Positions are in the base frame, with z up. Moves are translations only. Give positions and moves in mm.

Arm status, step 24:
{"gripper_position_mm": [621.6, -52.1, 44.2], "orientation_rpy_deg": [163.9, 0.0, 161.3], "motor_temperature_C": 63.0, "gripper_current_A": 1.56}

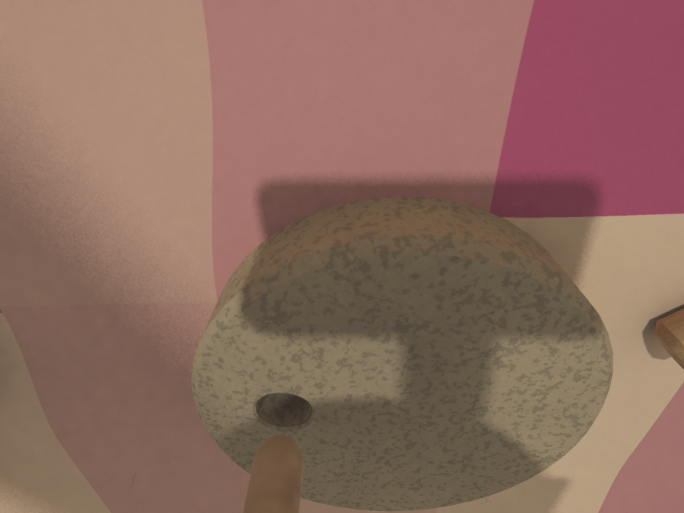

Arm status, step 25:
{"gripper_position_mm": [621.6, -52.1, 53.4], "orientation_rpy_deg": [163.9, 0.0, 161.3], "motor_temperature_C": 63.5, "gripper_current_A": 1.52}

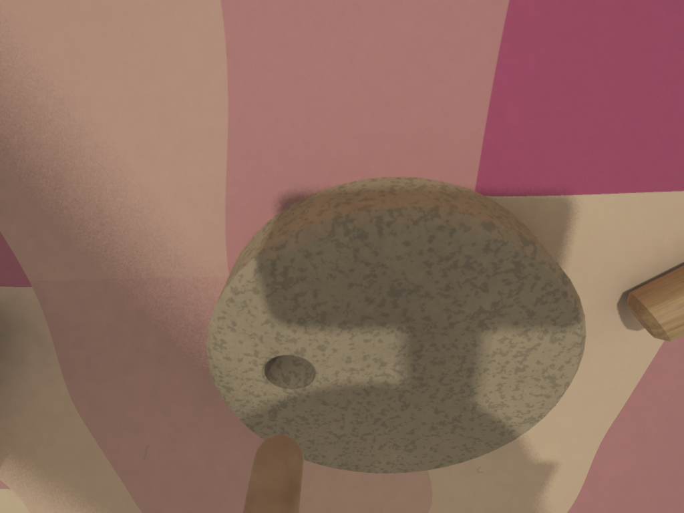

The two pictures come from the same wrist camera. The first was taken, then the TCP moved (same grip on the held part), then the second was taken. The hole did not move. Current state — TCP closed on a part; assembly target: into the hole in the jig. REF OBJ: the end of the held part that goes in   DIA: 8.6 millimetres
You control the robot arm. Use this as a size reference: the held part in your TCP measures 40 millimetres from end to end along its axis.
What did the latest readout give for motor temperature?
63.5 C
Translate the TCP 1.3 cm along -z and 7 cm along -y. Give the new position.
[621.6, -122.1, 40.4]
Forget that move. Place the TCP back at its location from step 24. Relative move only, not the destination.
[0.0, 0.0, -9.2]
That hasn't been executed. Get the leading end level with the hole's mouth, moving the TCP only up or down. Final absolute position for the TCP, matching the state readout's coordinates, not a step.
[621.6, -52.1, 38.3]
